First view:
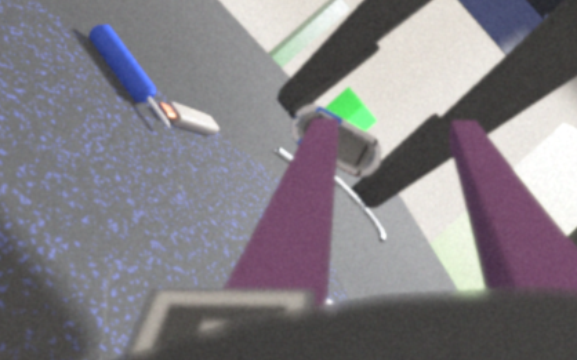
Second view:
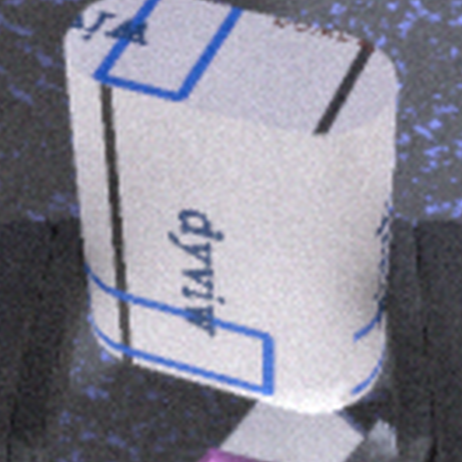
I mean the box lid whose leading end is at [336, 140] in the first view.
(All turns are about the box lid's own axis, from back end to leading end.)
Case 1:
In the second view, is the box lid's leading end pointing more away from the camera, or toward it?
Away
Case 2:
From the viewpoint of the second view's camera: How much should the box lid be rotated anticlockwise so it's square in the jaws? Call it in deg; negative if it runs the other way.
21
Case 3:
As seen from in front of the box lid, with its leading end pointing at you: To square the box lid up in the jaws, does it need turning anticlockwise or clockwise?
Clockwise
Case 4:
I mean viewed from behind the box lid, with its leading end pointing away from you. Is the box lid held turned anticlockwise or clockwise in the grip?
Clockwise
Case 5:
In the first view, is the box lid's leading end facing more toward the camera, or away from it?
Toward
